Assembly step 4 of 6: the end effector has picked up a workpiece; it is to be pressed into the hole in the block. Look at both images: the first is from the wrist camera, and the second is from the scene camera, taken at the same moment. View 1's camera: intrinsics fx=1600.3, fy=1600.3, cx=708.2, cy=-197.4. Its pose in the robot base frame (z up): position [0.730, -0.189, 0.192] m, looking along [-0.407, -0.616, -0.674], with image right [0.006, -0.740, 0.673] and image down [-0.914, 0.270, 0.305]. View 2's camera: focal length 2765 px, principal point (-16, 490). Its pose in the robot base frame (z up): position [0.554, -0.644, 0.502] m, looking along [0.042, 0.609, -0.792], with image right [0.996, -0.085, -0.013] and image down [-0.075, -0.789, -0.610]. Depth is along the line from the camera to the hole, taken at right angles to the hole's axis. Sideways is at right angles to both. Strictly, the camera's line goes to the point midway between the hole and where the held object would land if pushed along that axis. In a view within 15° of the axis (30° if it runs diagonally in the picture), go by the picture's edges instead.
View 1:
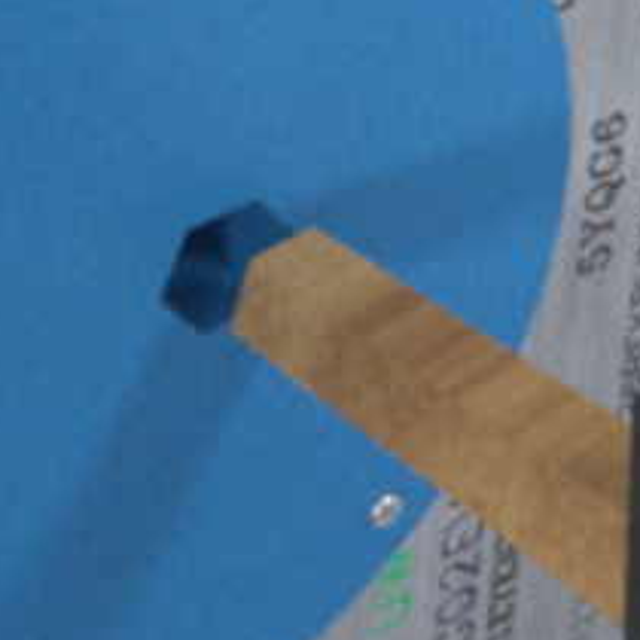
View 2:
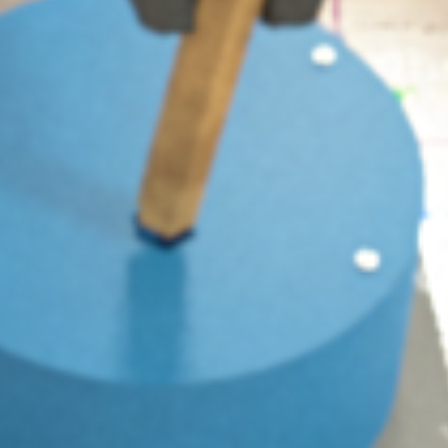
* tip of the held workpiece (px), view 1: (292, 295)
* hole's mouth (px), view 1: (229, 266)
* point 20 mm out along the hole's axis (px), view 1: (331, 374)
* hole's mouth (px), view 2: (163, 225)
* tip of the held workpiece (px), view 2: (165, 210)
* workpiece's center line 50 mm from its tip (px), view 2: (212, 45)
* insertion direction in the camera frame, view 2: [0.01, 0.61, 0.79]
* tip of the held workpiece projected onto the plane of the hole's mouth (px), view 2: (164, 235)
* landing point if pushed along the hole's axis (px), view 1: (255, 256)
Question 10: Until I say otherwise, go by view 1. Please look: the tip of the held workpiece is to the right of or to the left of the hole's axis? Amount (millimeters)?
right, 2.4 mm
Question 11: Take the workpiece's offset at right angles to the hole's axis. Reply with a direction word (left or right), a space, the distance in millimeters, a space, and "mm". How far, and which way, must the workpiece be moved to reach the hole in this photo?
left 2.4 mm
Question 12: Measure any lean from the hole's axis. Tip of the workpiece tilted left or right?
Left
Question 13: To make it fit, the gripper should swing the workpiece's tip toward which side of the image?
Right
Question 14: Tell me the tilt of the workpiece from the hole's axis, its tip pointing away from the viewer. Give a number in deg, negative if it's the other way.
6
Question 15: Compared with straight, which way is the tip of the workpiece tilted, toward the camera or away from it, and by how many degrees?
Away from the camera, 6°
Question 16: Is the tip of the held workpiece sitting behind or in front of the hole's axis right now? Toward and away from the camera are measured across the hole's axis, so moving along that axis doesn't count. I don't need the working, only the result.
behind
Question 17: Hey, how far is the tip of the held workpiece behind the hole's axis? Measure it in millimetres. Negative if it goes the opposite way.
1.5
